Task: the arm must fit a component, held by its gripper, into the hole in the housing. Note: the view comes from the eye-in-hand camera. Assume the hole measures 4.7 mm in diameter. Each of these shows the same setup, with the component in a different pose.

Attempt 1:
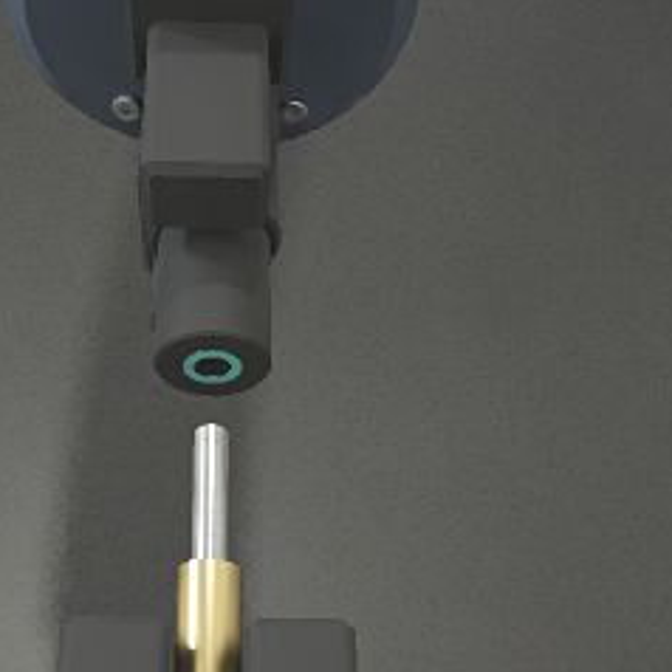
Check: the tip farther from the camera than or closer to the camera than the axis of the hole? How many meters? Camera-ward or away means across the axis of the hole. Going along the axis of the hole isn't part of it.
0.000 m
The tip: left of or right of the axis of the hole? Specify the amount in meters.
0.000 m
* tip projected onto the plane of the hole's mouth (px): [212, 367]

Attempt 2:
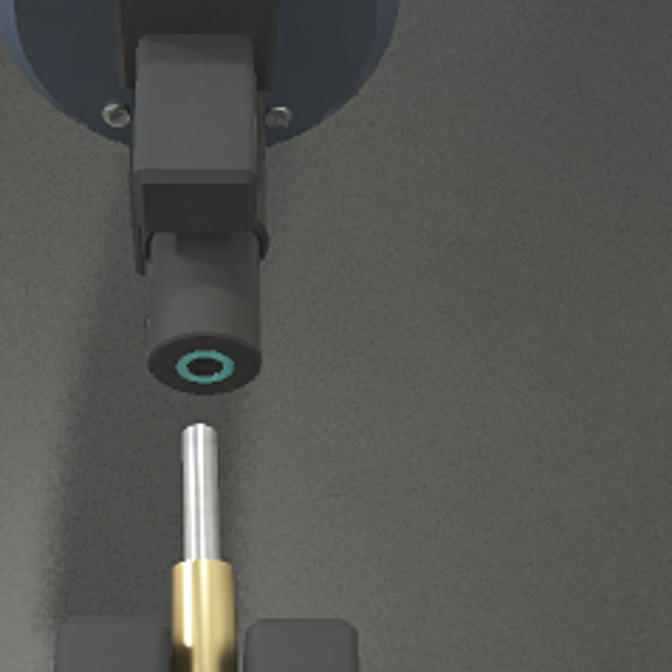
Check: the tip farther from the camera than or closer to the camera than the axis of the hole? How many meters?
0.004 m closer
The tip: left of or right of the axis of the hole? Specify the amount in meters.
0.001 m left
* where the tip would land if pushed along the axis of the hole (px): [199, 350]

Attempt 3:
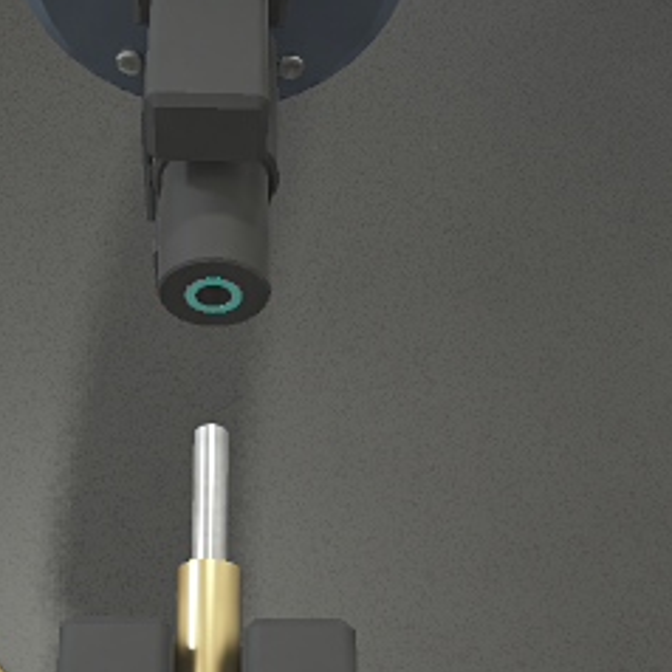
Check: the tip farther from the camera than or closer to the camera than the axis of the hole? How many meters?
0.000 m
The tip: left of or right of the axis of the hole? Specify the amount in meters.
0.000 m
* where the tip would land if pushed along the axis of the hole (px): [213, 295]

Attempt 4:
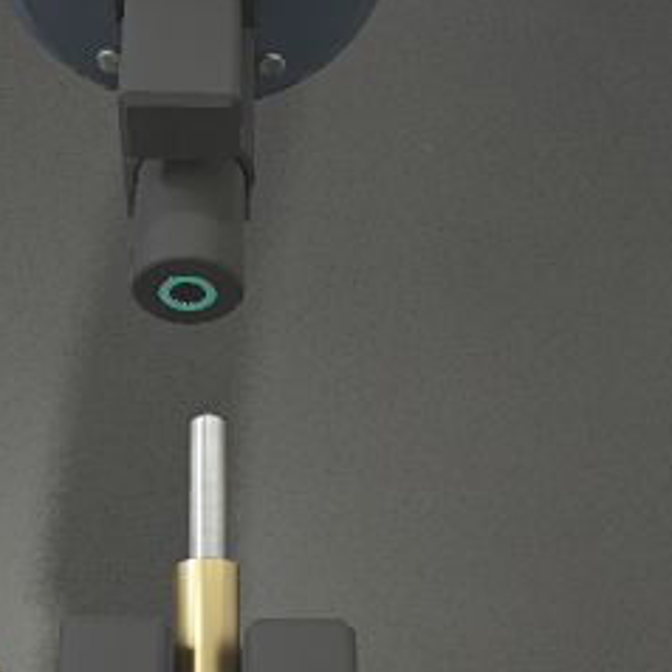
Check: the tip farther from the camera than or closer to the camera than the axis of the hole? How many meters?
0.003 m closer
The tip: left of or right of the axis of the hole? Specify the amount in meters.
0.003 m right
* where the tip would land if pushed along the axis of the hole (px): [210, 279]

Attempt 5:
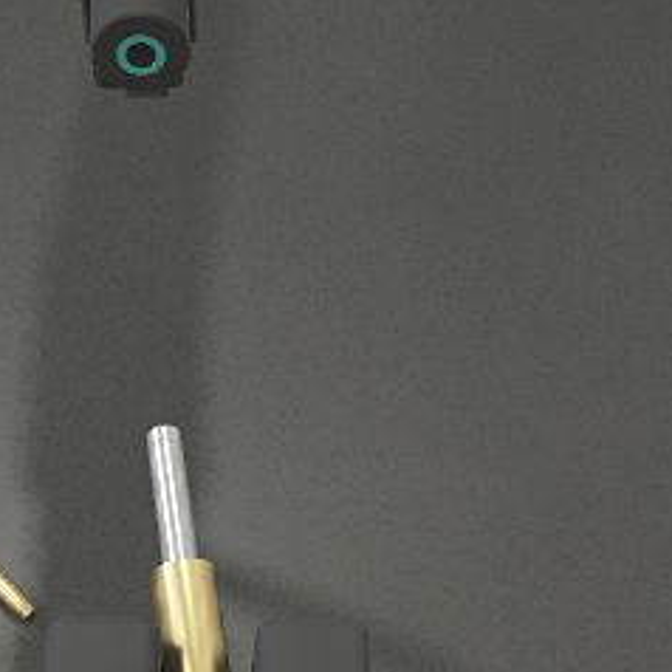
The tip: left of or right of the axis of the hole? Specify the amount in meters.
0.002 m right
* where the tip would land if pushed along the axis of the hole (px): [153, 55]

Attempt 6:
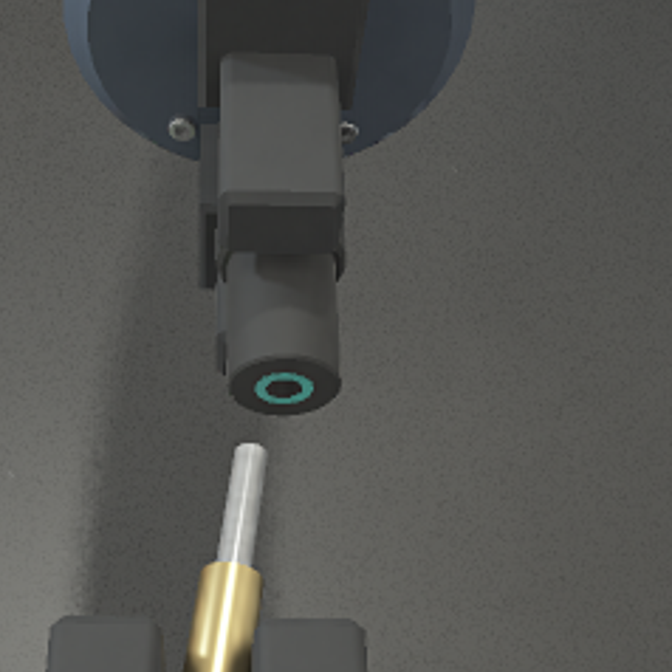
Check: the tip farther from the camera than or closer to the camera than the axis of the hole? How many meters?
0.001 m closer
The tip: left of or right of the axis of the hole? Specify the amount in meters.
0.004 m left
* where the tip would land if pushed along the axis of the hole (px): [251, 385]

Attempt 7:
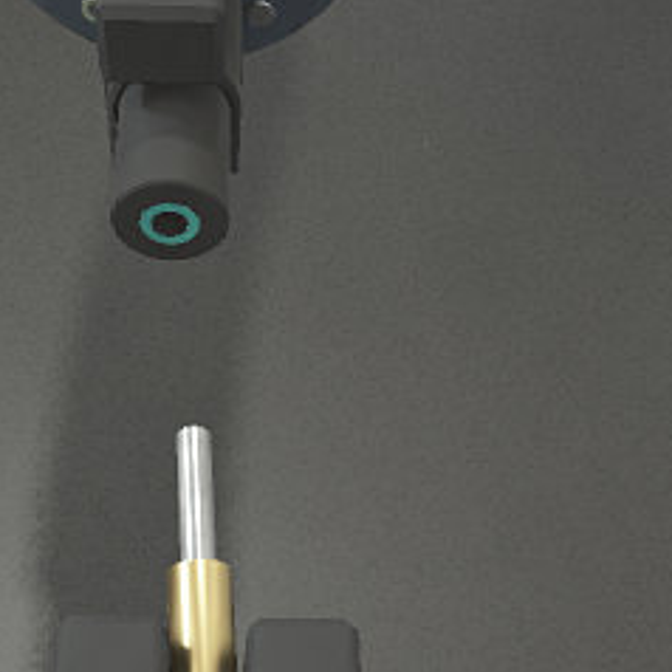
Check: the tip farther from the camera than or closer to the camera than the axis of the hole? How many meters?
0.009 m farther
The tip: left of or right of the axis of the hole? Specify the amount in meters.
0.004 m right
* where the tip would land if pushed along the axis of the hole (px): [197, 274]

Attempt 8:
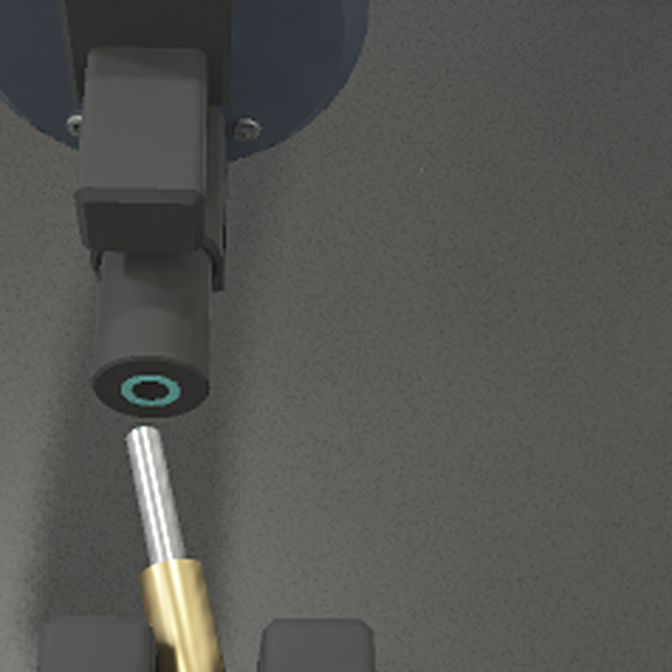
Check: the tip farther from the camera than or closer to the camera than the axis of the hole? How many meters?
0.002 m closer
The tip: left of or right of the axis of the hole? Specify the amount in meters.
0.001 m left
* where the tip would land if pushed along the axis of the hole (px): [144, 380]
